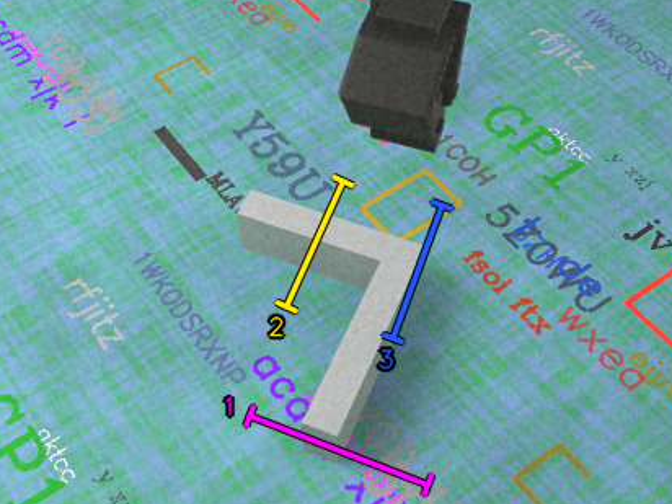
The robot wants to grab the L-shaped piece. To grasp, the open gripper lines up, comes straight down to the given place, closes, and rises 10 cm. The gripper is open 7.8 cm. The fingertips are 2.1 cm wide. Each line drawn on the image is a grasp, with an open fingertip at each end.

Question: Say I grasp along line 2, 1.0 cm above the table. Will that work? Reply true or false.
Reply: true
